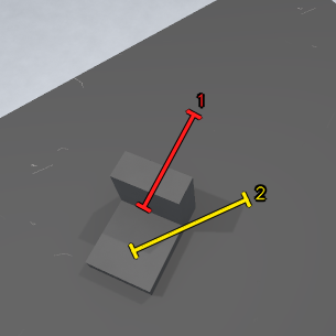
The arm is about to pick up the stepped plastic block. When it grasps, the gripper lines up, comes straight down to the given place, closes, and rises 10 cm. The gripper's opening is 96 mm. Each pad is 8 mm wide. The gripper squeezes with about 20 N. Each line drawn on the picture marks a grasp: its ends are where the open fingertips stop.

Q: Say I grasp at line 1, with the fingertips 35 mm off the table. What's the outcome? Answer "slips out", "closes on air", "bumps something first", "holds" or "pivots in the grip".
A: holds
